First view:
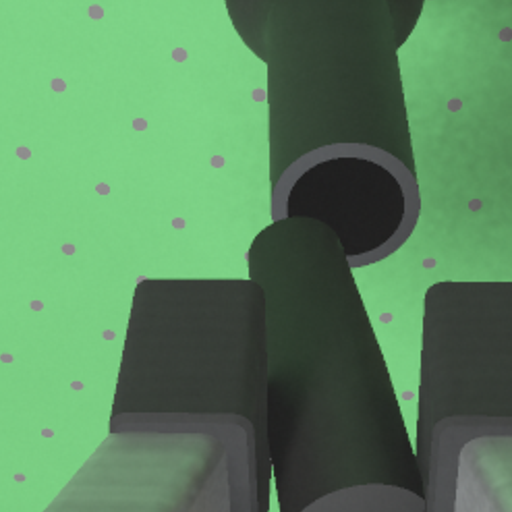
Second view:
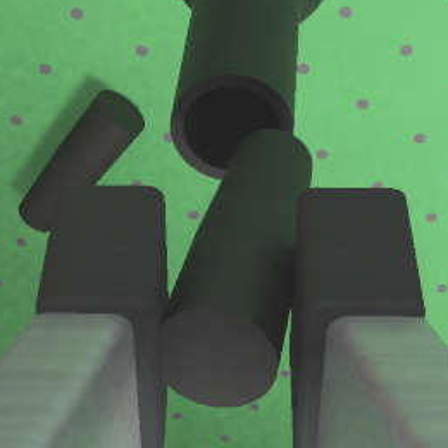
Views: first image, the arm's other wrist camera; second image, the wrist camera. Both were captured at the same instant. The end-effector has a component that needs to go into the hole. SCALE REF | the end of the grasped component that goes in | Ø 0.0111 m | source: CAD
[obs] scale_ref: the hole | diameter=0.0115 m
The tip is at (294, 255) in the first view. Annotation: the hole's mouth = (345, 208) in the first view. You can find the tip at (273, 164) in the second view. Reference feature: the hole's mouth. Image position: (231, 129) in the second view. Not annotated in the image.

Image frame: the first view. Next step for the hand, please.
Swing the component's back end 7 degrees left and 3 degrees closer to the camera, pivoting on its tip. Move the component 5.2 mm right. Then push it straight in.

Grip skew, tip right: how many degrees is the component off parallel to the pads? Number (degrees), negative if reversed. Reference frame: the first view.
-10
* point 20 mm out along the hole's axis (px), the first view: (357, 339)
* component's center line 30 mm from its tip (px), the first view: (349, 491)
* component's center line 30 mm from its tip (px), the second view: (223, 328)
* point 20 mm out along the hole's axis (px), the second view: (219, 232)
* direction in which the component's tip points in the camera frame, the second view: [0.19, -0.63, 0.75]
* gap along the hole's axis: 7.1 mm
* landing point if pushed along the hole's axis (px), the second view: (276, 130)
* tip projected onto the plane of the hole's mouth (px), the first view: (292, 211)

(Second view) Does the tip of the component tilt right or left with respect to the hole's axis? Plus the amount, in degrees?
right, 7 degrees
